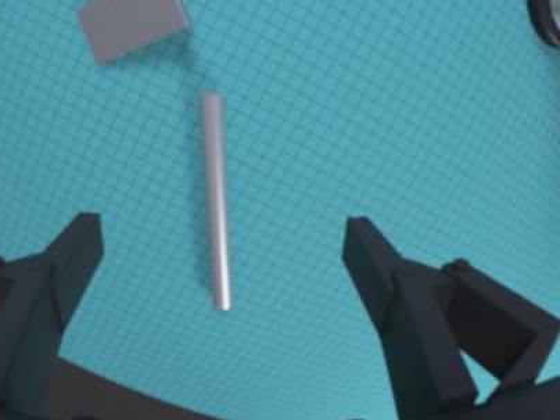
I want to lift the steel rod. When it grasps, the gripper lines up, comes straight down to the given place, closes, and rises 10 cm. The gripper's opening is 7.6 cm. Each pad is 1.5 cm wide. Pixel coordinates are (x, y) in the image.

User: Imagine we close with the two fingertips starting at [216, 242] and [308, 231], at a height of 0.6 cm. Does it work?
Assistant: No.
